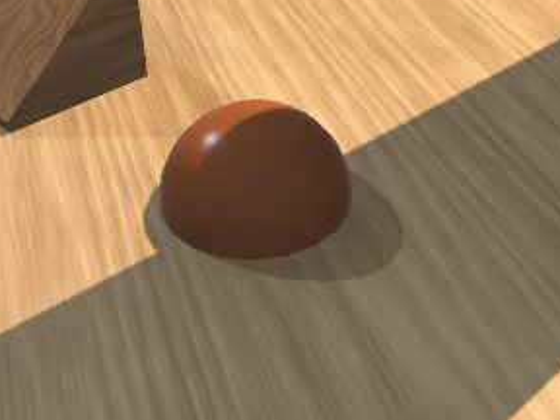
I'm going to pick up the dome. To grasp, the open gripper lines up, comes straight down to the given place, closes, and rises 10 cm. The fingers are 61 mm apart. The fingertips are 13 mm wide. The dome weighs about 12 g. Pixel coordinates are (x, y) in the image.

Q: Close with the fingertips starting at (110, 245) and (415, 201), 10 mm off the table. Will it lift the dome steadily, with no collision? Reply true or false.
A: false
